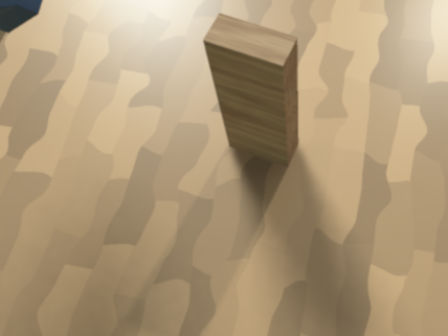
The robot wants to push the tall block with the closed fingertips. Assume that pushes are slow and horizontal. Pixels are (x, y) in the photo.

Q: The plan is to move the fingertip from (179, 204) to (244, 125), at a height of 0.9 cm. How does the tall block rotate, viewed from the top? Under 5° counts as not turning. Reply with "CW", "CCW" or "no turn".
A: CW
